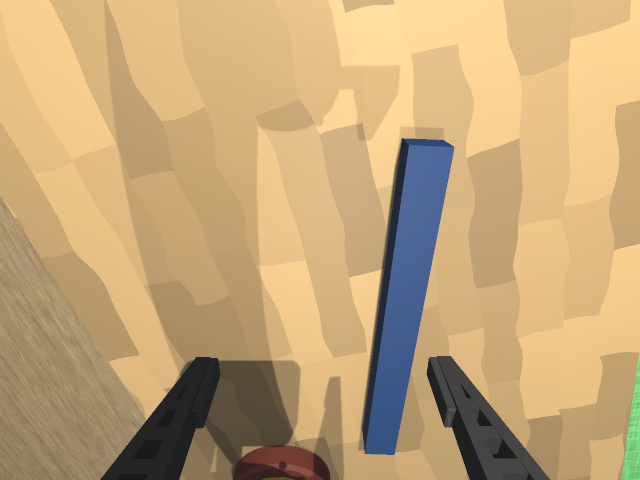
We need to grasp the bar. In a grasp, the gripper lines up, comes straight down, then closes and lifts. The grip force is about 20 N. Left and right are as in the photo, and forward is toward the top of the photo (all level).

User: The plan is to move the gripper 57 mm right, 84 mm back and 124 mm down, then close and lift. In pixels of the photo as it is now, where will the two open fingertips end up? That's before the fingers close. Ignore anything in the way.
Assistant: (359, 326) and (449, 326)

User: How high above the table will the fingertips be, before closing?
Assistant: 11 mm

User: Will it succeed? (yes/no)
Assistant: yes
